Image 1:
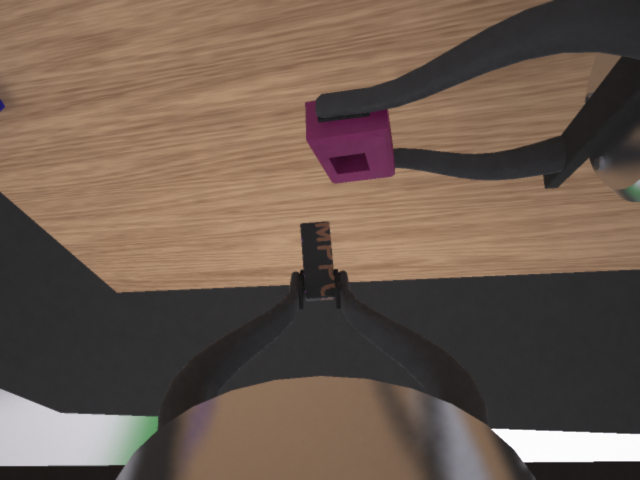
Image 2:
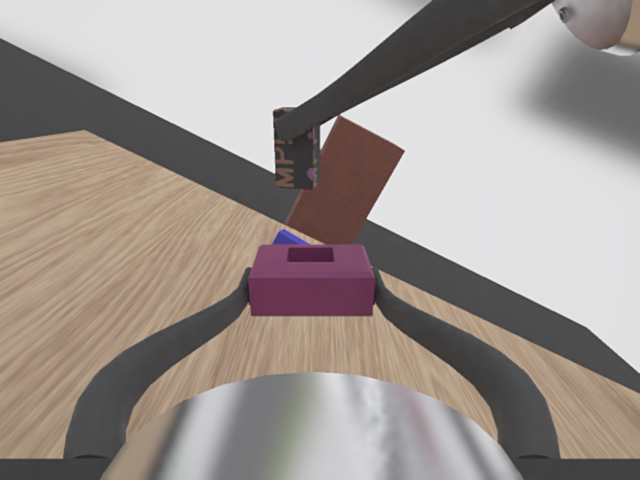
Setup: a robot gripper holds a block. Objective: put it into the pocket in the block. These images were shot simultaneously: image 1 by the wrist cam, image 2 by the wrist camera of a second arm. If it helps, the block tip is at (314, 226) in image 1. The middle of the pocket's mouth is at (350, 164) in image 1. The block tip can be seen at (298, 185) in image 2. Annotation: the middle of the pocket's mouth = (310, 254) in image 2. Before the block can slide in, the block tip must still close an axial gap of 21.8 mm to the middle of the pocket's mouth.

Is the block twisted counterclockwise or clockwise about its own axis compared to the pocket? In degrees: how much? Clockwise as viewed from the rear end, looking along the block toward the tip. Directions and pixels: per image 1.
clockwise, 14°

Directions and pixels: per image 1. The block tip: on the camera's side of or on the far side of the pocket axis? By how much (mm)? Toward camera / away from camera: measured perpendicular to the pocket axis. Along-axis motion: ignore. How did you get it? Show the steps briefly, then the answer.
Image 1: tip at (314, 226), pocket at (350, 164)
Image 2: tip at (298, 185), pocket at (310, 254)
Let g be the gap along the axis, d the offset away from image 1's camera, and s the offset to the right in image 1
s ≈ -14.6 mm
In image 1 it looks 22.7 mm out along the axis: 0.92 g + 0.39 d + 0.02 s = 22.7
In image 2 it looks -4.6 mm across the axis (right is positive): -0.98 d - 0.2 s = -4.6
Solving: g = 21.7 mm, d = 7.7 mm
Answer: far side, 7.7 mm

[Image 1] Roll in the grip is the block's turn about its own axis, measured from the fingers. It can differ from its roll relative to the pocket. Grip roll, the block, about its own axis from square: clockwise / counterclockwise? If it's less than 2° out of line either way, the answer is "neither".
neither

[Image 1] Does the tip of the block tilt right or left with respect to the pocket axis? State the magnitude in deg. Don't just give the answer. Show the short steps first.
Tip at (314, 226)
20 mm back along its center line: (318, 278)
If it were straight, that would be at (316, 278)
The difference has a component of 2.5 px right
At about 2.66 px/mm, that's 2.5 / 2.66 = 0.9 mm
Its rear end leans asin(0.9 / 20) = 3° that way, so its tip points left
Answer: left, 3°
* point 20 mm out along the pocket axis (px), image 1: (353, 215)
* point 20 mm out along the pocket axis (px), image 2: (310, 200)
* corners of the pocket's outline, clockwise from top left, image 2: (288, 247), (332, 247), (334, 261), (286, 261)
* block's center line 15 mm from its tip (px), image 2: (297, 145)
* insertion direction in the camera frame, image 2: [0.00, 0.94, 0.35]
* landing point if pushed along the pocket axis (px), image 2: (299, 238)
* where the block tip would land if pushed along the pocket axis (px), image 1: (312, 173)
